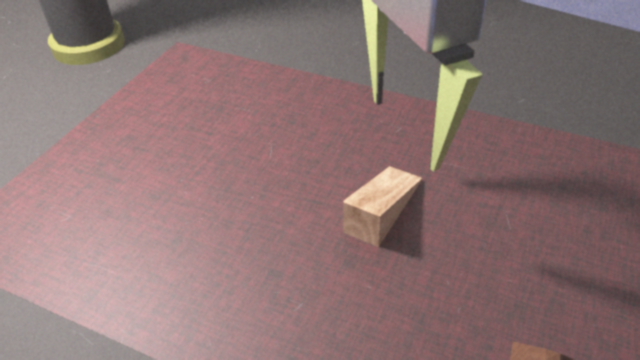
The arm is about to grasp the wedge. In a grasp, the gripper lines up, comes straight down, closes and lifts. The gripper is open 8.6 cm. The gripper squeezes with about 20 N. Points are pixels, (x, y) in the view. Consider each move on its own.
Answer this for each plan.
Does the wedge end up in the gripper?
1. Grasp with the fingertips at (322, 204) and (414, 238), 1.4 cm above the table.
Yes
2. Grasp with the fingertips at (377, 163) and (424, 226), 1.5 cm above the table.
No
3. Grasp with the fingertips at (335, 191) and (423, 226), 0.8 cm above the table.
Yes
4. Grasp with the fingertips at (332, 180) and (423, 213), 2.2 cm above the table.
Yes
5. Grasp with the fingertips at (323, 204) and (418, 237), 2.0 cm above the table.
Yes
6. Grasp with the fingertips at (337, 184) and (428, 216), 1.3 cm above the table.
Yes
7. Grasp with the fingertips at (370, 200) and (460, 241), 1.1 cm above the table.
No
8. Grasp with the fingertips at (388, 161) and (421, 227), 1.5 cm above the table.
No
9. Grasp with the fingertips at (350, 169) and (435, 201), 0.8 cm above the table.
Yes
